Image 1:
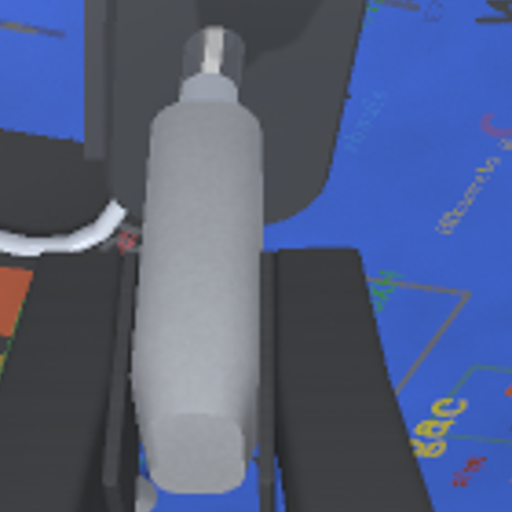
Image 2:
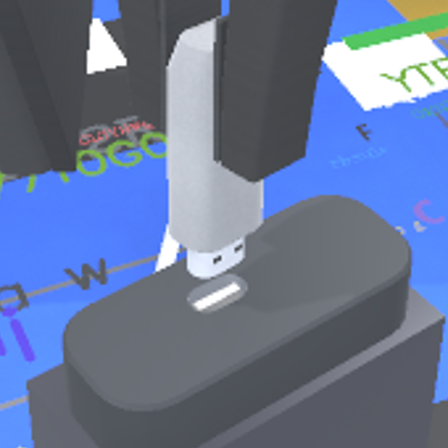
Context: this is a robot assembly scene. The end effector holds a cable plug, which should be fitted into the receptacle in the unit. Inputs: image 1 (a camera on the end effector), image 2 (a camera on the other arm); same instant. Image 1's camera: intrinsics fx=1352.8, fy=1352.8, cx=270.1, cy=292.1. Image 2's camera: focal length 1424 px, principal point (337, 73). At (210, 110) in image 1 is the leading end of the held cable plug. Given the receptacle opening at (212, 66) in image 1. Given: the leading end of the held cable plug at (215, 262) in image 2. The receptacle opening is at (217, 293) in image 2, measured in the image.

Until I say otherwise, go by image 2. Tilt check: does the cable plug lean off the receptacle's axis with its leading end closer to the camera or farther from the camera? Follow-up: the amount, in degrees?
6.7° closer
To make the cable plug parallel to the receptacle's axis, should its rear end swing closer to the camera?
Yes
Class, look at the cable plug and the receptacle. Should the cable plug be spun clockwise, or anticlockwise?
clockwise
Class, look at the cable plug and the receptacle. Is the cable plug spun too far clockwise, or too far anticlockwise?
anticlockwise
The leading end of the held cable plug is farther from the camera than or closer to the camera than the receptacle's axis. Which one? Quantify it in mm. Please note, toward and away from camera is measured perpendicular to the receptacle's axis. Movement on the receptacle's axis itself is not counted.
1 mm farther
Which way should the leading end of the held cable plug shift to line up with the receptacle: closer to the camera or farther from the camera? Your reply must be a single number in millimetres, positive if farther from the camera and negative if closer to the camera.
-1
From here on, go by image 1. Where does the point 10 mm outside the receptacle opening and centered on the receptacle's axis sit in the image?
(218, 127)
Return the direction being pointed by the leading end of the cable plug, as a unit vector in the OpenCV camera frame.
[0.00, -0.75, 0.66]
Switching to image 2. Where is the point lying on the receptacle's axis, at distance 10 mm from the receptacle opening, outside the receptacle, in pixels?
(218, 253)
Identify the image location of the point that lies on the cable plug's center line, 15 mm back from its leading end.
(216, 194)
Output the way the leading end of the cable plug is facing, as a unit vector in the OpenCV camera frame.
[-0.05, 0.87, 0.48]
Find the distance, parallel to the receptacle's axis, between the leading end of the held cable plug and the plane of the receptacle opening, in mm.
7 mm
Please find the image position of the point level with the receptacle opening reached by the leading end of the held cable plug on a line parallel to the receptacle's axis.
(215, 290)
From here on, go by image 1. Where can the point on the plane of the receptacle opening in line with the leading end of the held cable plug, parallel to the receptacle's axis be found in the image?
(206, 65)
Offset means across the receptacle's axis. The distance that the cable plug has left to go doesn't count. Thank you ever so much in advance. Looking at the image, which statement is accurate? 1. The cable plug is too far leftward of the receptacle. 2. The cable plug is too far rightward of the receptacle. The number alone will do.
1
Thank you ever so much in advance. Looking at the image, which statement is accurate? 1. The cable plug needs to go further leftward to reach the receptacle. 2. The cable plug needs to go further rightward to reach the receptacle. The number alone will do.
2
